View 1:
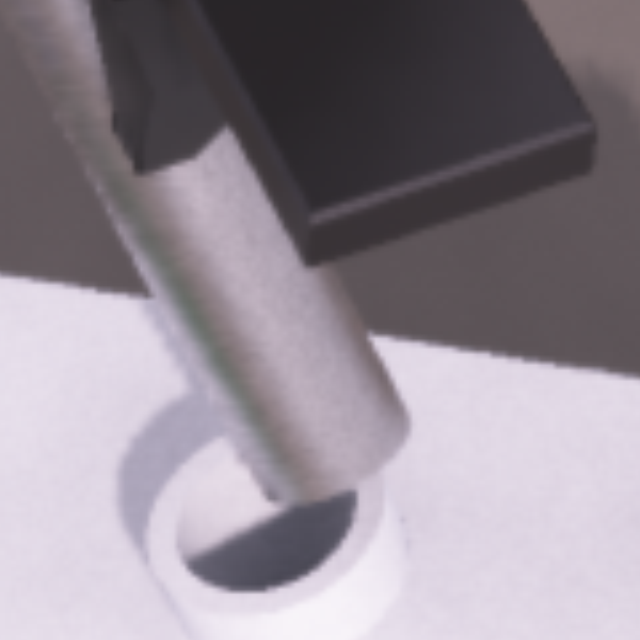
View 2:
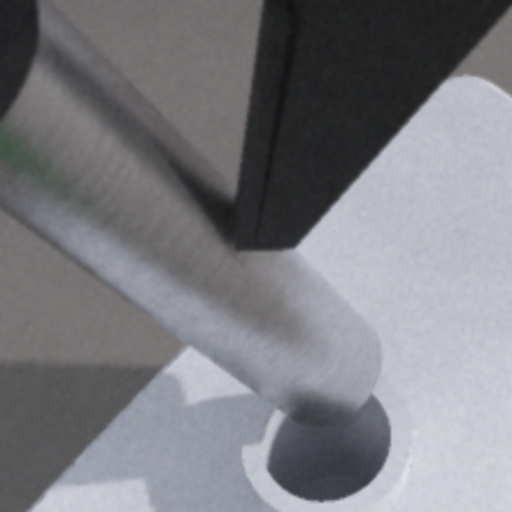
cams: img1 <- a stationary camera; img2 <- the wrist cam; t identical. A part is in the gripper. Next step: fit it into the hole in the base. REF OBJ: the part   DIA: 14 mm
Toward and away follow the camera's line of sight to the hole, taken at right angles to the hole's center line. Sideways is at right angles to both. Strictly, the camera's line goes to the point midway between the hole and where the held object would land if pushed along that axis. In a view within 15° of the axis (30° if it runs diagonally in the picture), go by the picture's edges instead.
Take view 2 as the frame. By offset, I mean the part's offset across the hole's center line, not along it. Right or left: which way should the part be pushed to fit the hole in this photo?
It should be pushed to the left.
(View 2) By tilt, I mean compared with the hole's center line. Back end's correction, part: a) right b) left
a
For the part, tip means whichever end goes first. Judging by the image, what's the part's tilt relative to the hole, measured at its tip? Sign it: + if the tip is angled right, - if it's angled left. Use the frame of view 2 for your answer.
21°
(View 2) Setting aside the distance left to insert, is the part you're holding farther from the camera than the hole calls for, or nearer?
Farther
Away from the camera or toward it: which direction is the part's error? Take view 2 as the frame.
Away from the camera.
